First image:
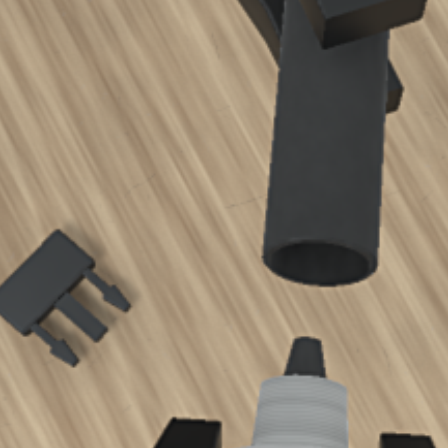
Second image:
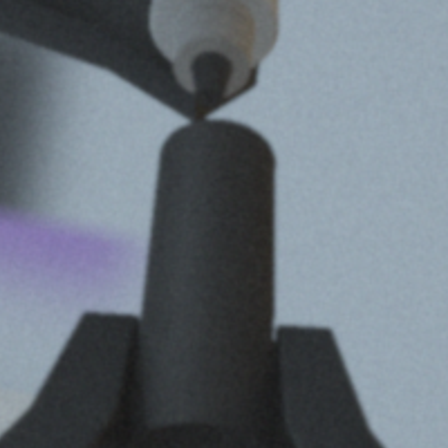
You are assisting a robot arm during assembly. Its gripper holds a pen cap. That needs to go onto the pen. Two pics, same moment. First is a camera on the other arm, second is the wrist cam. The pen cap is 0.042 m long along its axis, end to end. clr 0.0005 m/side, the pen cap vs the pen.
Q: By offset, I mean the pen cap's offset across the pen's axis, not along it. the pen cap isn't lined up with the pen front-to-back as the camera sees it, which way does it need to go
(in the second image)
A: forward, toward the camera
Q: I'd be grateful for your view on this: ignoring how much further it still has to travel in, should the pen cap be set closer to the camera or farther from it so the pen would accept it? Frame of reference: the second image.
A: closer
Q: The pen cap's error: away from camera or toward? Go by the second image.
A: Away from the camera.
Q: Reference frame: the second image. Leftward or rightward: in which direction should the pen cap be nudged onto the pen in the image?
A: Leftward
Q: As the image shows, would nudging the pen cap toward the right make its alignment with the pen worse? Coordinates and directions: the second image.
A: Yes
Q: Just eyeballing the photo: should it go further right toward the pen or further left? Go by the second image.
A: It should go further left.
